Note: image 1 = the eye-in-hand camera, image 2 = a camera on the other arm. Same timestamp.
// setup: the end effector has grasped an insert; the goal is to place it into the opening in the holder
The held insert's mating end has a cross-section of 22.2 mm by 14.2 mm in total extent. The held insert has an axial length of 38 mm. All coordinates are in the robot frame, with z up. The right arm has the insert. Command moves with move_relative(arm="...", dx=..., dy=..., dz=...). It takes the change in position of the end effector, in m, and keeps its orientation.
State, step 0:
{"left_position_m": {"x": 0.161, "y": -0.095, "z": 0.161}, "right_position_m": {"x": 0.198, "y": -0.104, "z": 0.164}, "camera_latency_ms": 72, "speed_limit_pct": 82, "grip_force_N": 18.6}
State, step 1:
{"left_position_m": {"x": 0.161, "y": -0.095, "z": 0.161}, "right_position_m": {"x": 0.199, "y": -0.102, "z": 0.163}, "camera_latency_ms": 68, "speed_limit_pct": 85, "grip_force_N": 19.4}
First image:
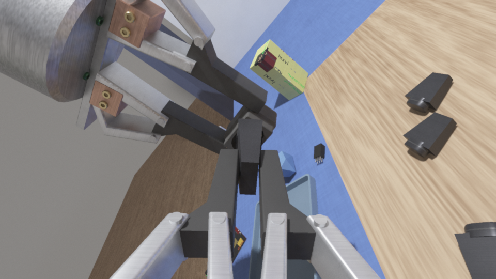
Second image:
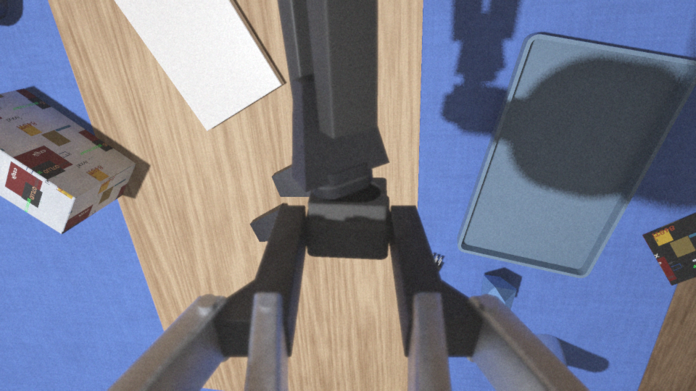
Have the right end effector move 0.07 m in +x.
move_relative(arm="right", dx=0.070, dy=0.000, dz=0.000)
